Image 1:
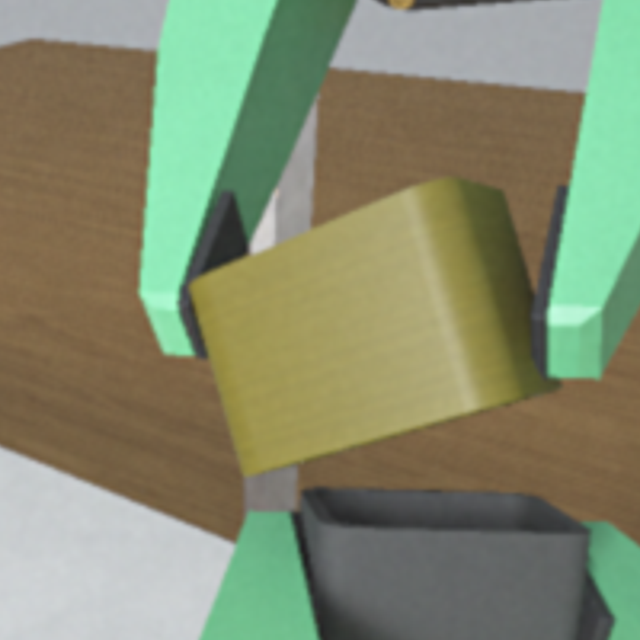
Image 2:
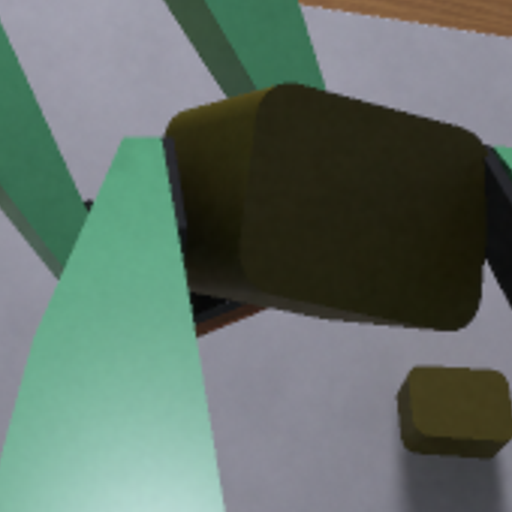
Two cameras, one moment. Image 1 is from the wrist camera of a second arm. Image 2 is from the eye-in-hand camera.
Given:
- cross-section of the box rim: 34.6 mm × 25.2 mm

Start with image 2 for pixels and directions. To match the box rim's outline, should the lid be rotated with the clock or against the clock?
against
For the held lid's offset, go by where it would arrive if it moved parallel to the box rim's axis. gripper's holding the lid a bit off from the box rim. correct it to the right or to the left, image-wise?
to the left
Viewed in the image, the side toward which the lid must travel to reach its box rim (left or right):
Left
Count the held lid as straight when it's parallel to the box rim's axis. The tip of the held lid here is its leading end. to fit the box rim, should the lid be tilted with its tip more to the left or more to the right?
right
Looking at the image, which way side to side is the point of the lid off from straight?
Left
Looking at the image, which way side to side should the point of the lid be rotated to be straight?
Right
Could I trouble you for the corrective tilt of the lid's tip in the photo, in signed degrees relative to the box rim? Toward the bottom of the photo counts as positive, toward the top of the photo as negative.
+5.6°
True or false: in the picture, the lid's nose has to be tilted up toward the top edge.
False
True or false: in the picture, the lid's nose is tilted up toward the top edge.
True
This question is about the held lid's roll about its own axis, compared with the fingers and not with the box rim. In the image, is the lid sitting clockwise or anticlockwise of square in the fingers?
clockwise
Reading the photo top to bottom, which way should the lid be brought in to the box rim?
Toward the bottom
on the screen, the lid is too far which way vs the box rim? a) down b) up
b
